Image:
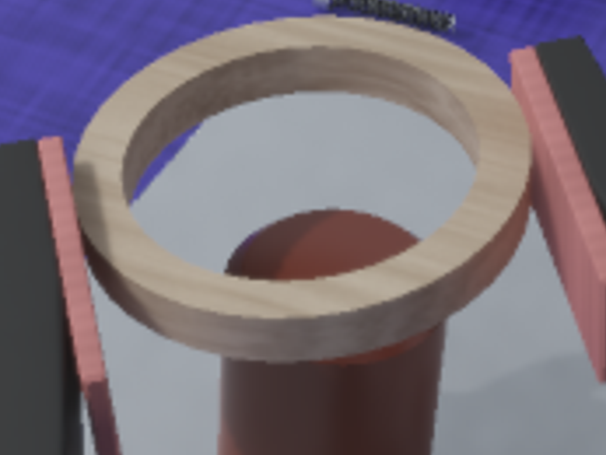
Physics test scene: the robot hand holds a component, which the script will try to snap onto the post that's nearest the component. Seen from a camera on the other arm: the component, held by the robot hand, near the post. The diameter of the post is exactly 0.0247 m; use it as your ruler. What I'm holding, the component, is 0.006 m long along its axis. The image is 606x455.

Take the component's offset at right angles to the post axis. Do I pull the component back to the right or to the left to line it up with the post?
right
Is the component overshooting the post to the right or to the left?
left
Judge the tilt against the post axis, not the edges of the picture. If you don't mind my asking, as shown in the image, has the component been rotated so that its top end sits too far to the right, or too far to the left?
Its top end sits 7° too far to the left.
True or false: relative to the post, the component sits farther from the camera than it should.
False
